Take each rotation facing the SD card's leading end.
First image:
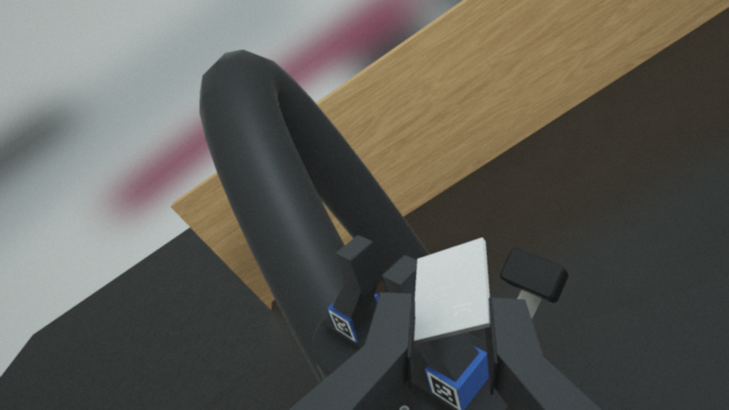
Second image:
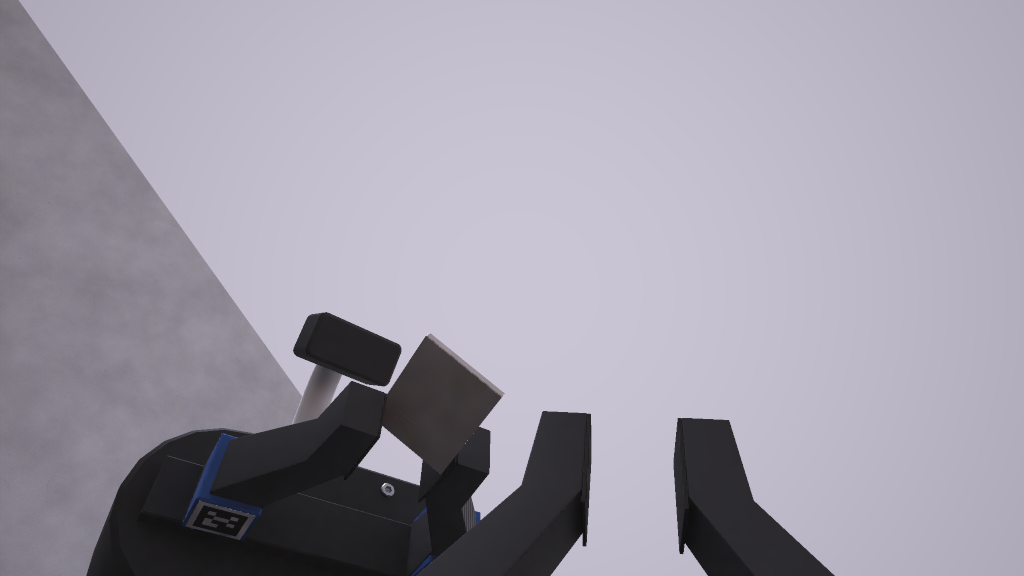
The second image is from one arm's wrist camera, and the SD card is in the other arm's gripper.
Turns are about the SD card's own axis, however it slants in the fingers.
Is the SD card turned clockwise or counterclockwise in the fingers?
Clockwise
